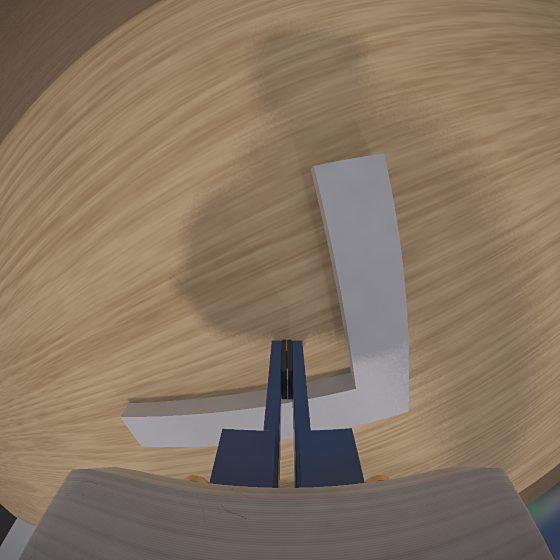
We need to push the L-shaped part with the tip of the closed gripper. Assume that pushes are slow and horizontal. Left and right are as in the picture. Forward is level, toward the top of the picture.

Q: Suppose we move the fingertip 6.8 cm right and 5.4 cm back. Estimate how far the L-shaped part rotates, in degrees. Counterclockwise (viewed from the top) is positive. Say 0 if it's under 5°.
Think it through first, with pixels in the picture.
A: The push goes from (286, 353) to (399, 424).
In the picture, it goes mostly right.
The center of mass is at (292, 376).
The push's line passes above the center of mass.
Pushing right, above the center of mass, turns it clockwise.
Answer: -19
